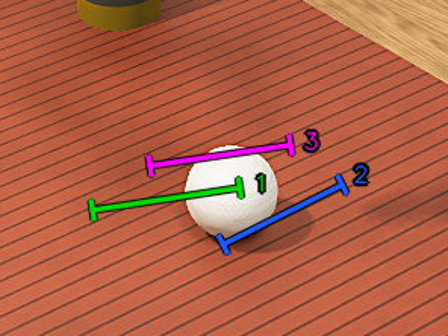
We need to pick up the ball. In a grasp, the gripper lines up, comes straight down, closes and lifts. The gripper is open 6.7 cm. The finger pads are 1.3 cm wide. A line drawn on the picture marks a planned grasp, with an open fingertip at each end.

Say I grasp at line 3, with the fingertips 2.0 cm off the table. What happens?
The fingers miss it, and close on air.
